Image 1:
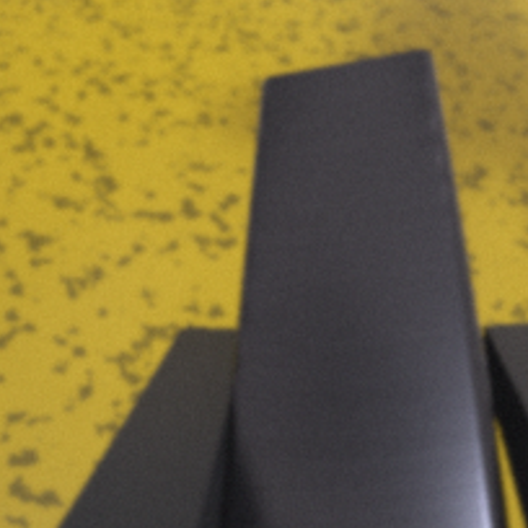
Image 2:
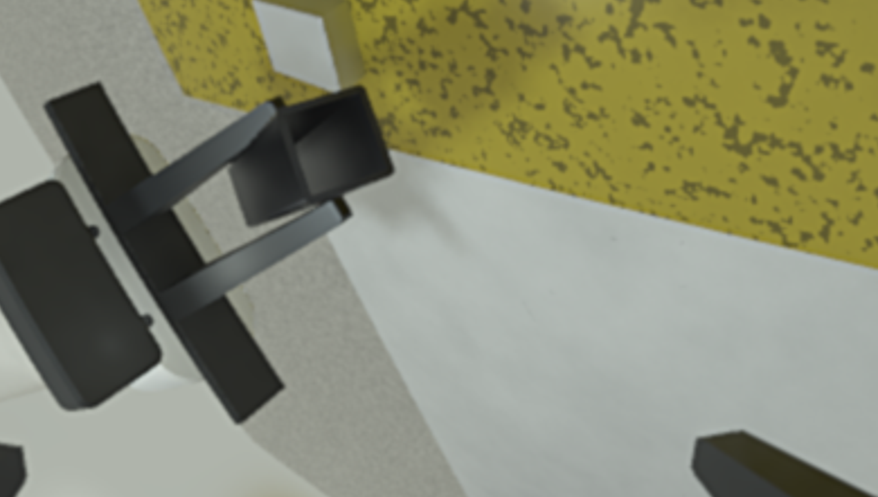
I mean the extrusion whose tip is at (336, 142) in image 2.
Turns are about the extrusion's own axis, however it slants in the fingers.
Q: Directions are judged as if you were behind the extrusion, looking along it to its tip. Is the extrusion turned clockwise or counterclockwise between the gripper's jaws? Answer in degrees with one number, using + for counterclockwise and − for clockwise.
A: 12.8

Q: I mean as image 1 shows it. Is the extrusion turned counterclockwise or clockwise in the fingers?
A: counterclockwise

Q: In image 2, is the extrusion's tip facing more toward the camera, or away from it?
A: toward

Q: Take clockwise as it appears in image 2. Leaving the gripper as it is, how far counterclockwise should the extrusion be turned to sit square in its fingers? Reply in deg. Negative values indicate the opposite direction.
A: 12.8
